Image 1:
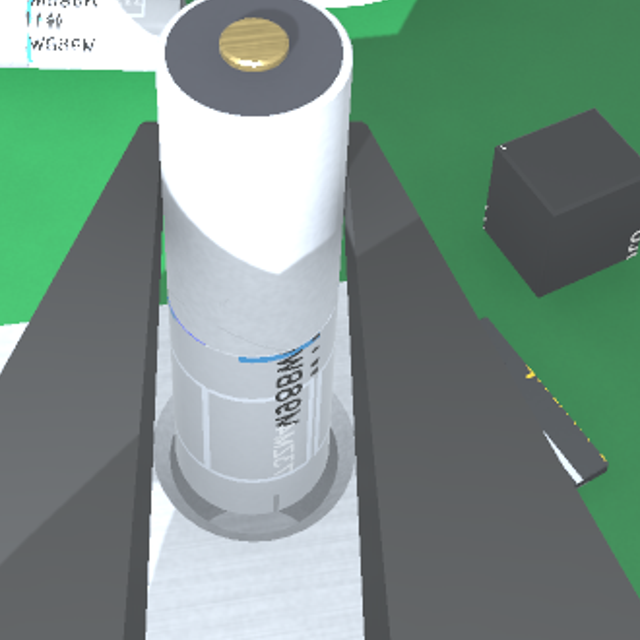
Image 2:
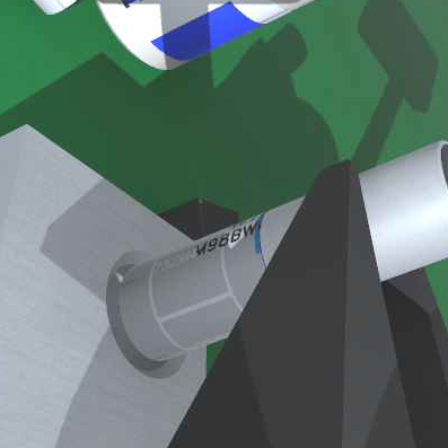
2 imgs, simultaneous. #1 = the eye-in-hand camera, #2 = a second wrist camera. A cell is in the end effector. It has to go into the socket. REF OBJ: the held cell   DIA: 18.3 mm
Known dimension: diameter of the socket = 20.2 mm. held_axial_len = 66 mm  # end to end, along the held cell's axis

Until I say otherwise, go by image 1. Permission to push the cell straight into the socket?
Yes. It's lined up and straight, so guide it straight in.
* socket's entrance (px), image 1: (254, 444)
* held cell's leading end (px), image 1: (252, 444)
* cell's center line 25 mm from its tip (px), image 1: (252, 315)
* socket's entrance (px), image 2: (150, 312)
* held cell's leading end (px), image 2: (150, 312)
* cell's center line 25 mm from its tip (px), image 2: (261, 269)
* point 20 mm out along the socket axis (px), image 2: (238, 278)
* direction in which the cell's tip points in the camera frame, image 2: [-0.87, 0.39, 0.29]
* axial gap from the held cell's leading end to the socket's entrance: 0.0002 m
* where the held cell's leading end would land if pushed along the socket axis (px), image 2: (149, 312)
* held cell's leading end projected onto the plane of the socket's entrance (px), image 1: (252, 444)
